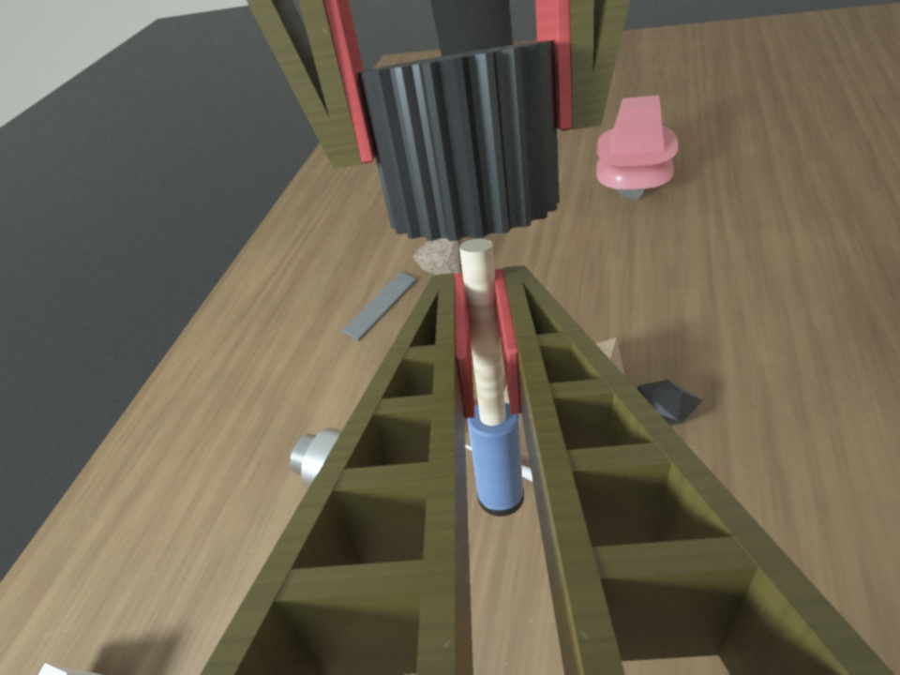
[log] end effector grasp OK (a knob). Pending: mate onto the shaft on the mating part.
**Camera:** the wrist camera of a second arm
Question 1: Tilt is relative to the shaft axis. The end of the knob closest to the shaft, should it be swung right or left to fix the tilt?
It should be swung left.
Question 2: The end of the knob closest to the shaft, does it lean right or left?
It leans right.
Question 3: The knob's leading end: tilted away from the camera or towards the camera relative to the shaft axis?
towards
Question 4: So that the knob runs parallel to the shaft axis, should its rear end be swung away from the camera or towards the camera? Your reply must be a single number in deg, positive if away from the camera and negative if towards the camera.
-3
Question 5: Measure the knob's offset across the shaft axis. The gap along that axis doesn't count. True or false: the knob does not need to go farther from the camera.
False
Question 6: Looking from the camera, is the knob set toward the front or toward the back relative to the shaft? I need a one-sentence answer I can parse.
It is set toward the front.
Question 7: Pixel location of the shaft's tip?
(476, 245)
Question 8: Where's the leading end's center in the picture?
(473, 209)
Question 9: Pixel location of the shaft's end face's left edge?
(459, 247)
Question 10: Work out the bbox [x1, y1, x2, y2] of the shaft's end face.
[460, 238, 492, 252]
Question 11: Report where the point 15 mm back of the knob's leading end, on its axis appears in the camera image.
(462, 119)
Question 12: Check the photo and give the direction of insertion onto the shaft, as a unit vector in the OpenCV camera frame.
[0.11, 0.82, 0.56]
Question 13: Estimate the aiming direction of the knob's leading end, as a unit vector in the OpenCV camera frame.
[0.14, 0.84, 0.52]
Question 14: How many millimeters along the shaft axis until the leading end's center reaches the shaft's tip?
7.9 mm
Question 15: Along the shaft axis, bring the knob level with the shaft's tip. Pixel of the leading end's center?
(477, 250)
